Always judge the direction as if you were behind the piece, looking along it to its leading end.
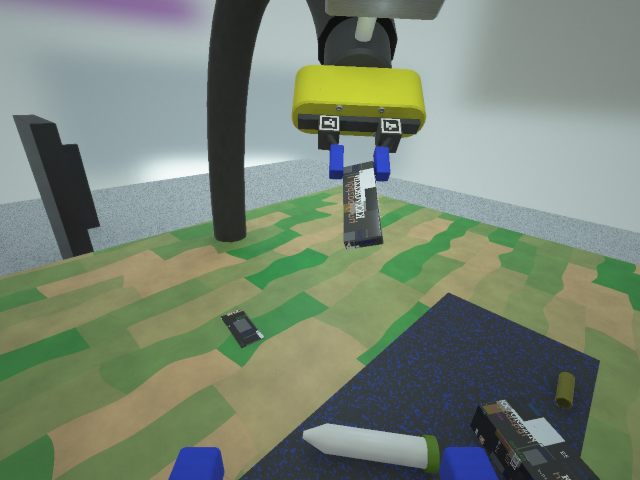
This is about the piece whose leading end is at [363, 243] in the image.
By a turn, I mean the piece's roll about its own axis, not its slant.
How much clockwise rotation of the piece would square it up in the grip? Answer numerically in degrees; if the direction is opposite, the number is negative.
-18.3
